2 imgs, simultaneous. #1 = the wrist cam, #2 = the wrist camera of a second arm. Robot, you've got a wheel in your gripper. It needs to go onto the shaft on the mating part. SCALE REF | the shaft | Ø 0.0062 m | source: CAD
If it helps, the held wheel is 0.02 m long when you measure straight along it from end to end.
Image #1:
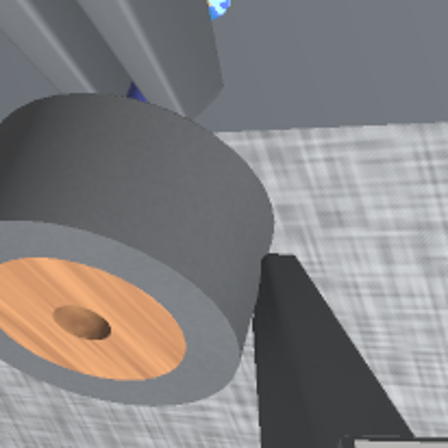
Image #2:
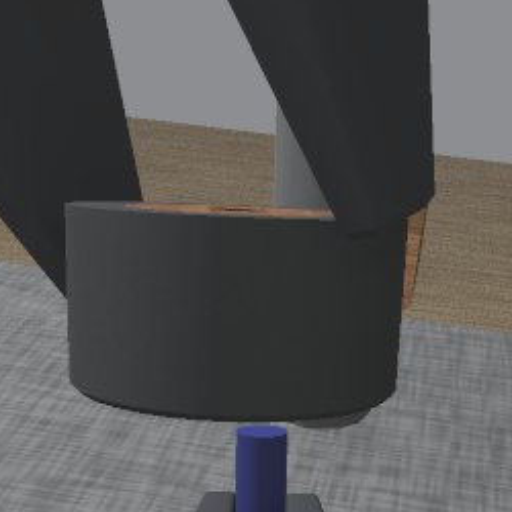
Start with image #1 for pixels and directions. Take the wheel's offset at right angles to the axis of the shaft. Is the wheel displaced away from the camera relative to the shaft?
No

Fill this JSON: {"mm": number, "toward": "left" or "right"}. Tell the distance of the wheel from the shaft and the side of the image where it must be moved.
{"mm": 2.0, "toward": "left"}
